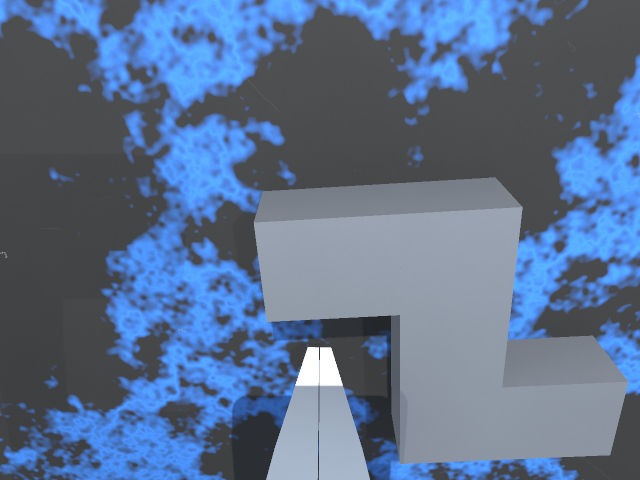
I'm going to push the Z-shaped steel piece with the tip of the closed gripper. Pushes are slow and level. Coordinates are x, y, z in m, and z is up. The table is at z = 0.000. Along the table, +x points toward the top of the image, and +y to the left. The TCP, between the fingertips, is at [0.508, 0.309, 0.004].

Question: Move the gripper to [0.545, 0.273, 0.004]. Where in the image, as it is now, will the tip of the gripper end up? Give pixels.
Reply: [463, 251]

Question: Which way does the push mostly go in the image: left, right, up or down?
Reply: right

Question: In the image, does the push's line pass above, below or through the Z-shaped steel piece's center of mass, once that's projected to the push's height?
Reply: Above it

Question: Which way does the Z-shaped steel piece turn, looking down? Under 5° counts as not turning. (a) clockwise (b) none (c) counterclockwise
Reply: a
